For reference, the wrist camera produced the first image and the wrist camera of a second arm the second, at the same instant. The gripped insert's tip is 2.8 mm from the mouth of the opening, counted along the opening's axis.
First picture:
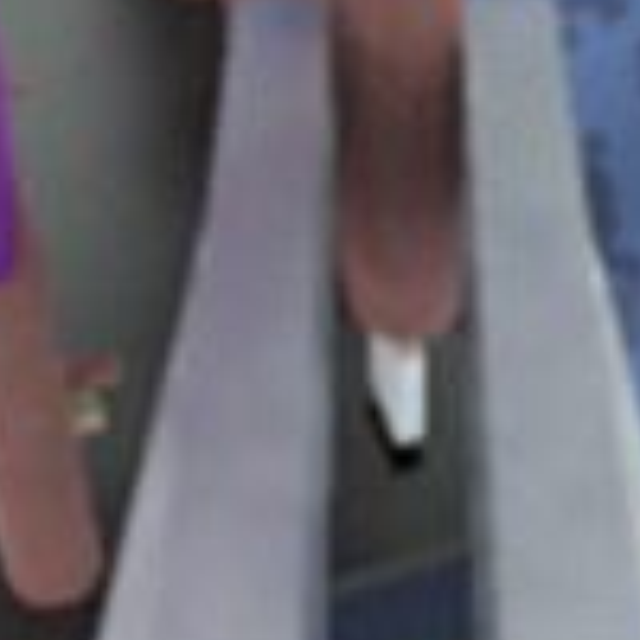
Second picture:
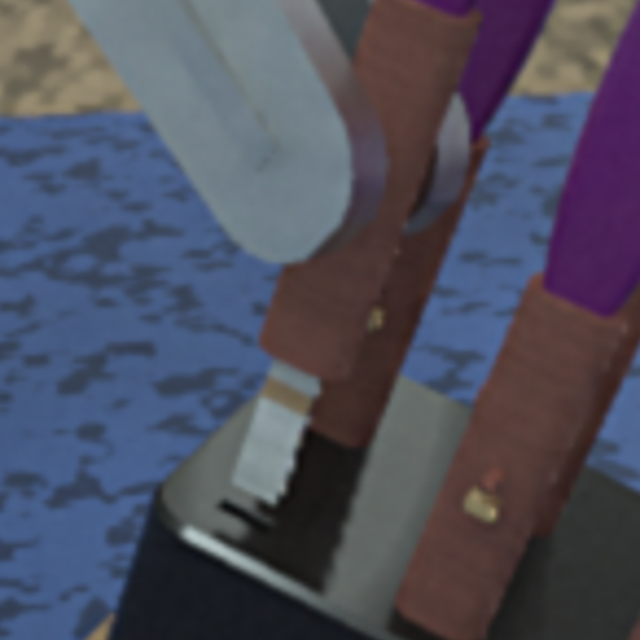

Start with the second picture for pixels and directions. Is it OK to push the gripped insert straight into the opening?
Yes. It's lined up and straight, so guide it straight in.
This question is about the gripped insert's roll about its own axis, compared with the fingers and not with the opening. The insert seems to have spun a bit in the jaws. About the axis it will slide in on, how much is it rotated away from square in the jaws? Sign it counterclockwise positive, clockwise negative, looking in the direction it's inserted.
19.6°
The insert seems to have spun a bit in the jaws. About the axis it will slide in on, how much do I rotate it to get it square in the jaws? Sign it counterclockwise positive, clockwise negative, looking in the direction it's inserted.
-19.6°
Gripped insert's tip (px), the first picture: (396, 409)
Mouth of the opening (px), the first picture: (397, 433)
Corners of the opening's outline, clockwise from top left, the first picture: (366, 403), (398, 393), (428, 463), (395, 473)
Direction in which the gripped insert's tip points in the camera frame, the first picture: [-0.02, 0.70, 0.72]
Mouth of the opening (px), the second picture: (246, 515)
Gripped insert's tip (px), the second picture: (255, 490)
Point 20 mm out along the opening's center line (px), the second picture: (314, 326)
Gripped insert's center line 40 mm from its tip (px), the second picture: (402, 79)
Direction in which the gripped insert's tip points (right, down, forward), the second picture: [-0.24, 0.80, 0.55]
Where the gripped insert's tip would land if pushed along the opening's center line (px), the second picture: (246, 515)
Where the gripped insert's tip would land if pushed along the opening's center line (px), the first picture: (397, 433)
